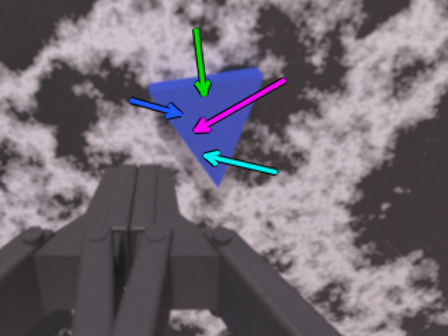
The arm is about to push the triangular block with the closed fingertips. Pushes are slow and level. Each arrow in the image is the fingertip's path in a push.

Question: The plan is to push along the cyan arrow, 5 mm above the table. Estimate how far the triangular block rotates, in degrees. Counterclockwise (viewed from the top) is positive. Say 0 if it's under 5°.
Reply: -31
